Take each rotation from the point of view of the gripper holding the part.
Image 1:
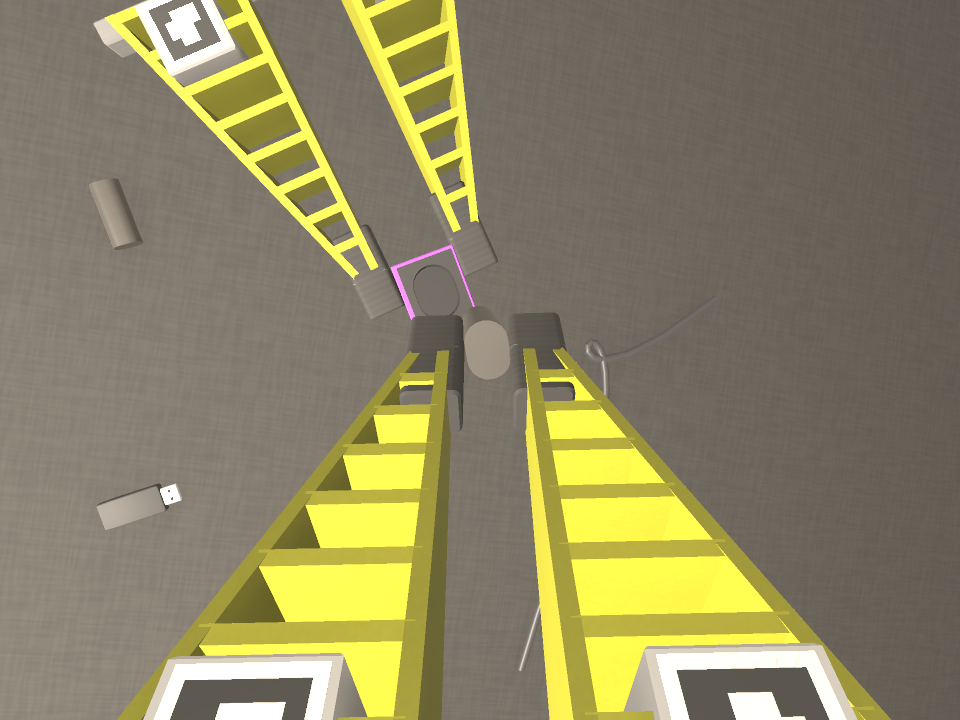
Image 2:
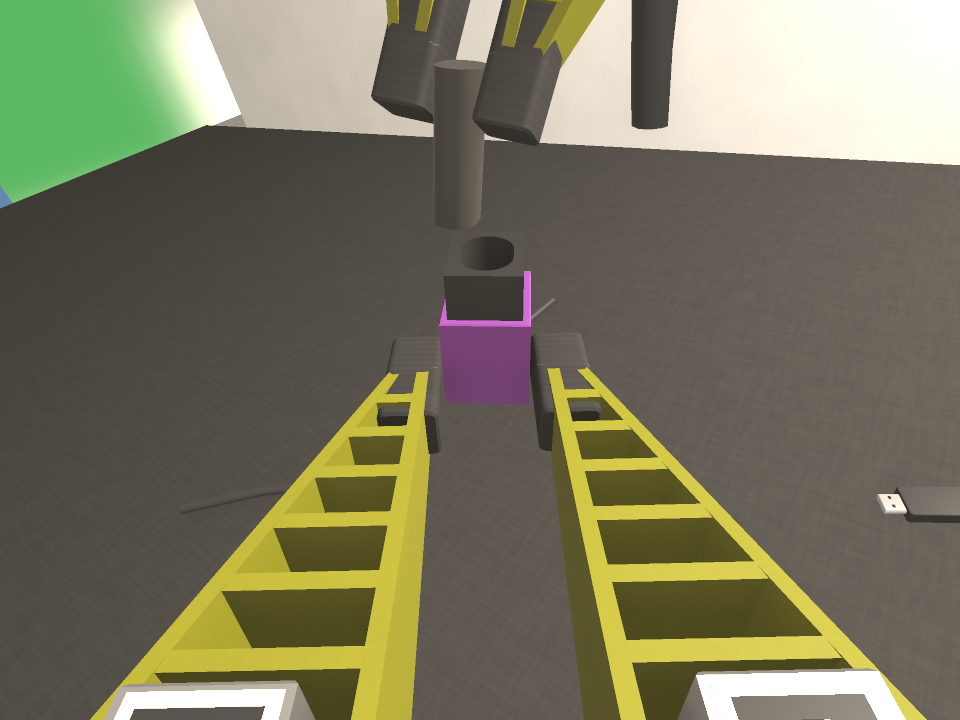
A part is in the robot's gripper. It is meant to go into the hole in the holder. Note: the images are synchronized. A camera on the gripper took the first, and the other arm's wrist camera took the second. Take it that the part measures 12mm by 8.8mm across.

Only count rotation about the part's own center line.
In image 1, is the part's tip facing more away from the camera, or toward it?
Away

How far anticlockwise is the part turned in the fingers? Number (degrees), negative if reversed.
8
